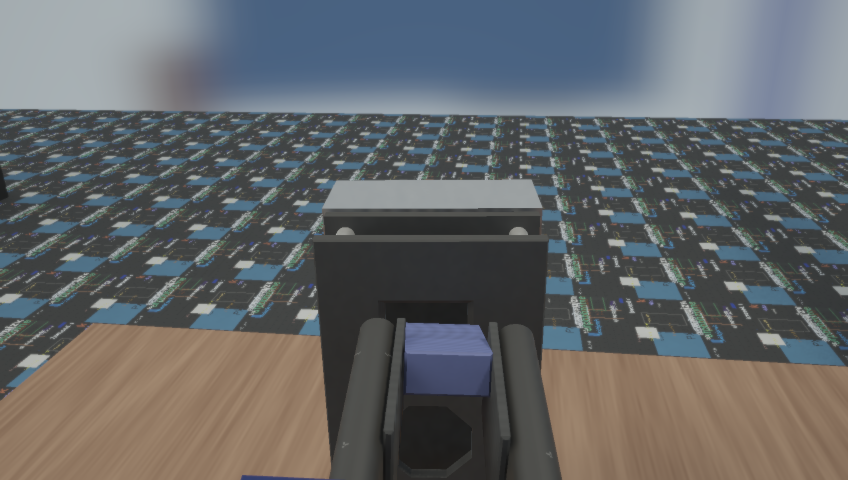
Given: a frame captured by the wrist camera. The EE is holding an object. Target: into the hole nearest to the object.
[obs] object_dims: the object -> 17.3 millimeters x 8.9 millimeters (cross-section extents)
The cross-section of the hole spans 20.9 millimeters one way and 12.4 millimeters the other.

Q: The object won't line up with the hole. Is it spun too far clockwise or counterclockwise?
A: It's spun 3° too far clockwise.
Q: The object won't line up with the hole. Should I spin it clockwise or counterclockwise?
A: Spin it 3° counterclockwise.
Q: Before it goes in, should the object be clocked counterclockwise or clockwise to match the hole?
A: counterclockwise
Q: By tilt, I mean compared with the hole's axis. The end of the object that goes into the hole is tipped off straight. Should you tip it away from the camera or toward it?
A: toward
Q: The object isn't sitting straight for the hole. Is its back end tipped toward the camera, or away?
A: Toward
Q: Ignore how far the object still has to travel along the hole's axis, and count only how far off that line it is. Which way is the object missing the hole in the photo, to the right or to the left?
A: It's missing it to the right.
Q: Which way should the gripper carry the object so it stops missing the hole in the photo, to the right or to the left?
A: It should carry it to the left.
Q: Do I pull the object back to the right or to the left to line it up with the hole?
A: left
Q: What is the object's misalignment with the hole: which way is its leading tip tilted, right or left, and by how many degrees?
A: Left, 2 degrees
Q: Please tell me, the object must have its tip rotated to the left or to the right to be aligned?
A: To the right.
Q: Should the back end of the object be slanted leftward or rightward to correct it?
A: It should be slanted leftward.
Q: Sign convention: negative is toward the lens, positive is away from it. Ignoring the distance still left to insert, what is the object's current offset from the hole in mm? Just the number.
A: -1
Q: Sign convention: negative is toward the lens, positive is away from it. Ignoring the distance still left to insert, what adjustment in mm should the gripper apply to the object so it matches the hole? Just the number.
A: 1
